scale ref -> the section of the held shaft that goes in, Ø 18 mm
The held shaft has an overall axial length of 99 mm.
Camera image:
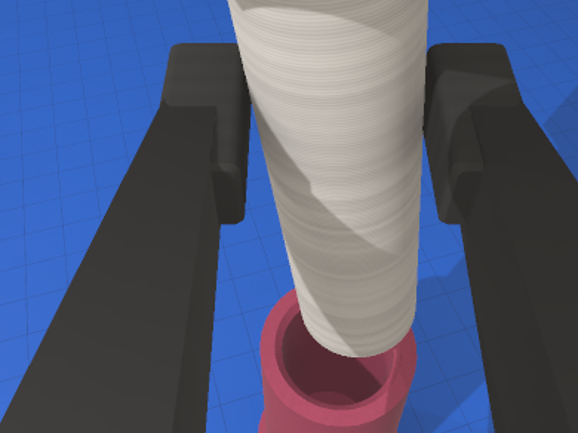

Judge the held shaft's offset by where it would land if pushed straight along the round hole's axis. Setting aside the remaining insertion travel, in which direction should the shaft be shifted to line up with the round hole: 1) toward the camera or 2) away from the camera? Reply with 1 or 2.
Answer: 1
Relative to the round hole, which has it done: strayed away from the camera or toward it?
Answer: away
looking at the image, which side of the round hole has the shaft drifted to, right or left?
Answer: right
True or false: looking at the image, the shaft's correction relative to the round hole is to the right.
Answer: False
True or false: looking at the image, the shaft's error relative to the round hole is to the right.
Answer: True
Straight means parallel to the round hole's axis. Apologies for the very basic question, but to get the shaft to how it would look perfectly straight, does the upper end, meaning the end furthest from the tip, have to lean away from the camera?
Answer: Yes
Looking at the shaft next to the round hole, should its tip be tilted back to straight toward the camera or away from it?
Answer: Its tip should be tilted back toward the camera.
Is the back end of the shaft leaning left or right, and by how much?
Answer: Left, 6.5°
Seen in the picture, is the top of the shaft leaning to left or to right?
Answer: left
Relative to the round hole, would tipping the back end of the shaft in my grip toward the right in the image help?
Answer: Yes
